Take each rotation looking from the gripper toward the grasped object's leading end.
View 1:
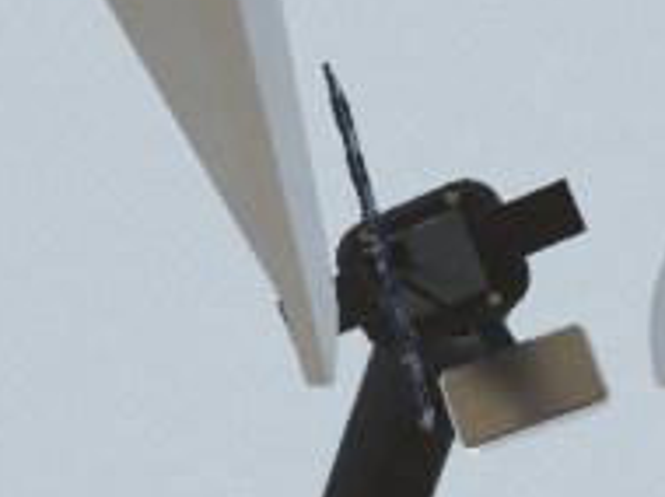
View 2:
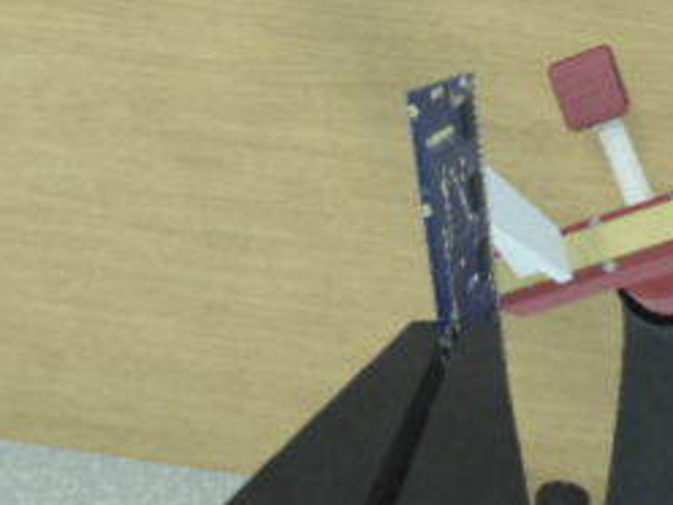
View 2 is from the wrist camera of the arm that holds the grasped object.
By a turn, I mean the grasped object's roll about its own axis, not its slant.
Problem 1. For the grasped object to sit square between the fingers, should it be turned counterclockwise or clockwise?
Clockwise
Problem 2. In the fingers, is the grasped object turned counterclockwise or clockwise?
Counterclockwise
